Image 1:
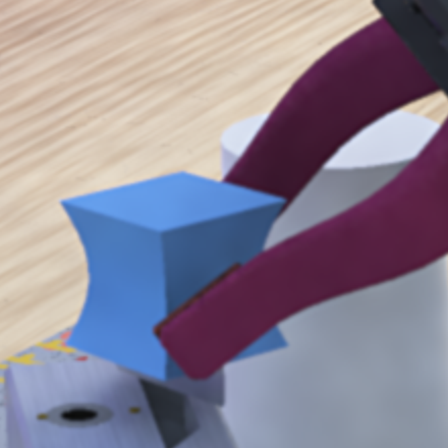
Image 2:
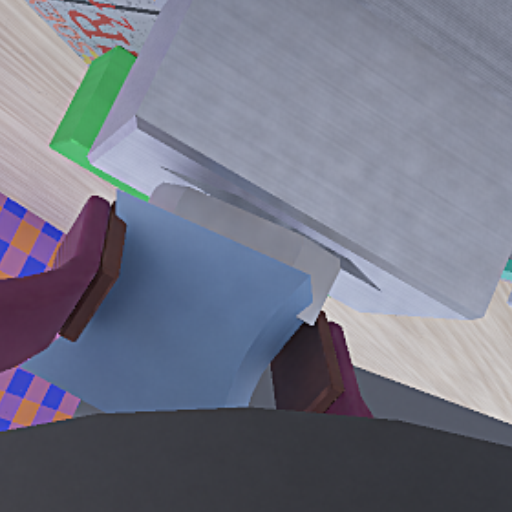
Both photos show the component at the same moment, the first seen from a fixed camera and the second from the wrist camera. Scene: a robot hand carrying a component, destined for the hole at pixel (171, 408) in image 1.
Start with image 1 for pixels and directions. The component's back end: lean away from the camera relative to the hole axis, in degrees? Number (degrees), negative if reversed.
2
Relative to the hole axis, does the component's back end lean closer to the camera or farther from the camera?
Farther
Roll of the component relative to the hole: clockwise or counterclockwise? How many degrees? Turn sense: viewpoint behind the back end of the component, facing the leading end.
Counterclockwise, 31°
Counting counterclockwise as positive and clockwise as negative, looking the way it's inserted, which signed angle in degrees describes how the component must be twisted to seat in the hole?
-31°
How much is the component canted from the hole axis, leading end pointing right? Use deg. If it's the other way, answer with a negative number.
0
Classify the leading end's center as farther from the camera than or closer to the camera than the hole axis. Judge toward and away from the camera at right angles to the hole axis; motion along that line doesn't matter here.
Farther
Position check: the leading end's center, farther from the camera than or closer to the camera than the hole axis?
Farther
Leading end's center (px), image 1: (177, 386)
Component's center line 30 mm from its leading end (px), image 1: (172, 224)
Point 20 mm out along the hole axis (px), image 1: (168, 301)
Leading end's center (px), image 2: (247, 215)
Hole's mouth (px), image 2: (284, 229)
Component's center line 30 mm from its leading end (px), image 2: (153, 397)
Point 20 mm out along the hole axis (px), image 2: (229, 348)
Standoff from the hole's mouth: 1.4 mm
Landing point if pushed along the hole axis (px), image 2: (251, 206)
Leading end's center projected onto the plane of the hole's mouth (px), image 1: (177, 393)
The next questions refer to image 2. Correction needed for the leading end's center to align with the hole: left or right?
Right
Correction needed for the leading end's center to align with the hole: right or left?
Right
